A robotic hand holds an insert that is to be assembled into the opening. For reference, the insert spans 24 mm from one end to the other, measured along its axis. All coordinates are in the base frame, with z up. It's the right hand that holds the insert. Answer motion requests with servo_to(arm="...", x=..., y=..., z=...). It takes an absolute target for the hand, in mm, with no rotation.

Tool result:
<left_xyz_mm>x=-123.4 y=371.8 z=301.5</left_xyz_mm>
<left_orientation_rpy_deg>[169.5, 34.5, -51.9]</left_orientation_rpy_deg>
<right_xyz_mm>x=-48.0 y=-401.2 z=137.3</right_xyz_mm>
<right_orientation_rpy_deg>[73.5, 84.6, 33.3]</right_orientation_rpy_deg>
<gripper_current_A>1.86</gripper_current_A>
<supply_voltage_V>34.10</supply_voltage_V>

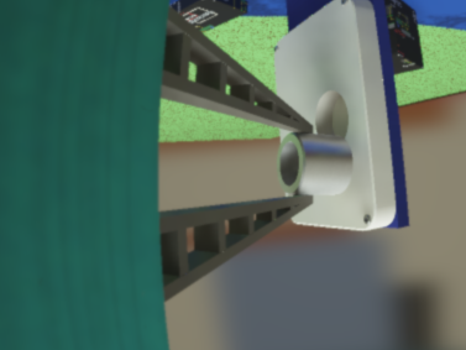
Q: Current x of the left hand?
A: -123.4
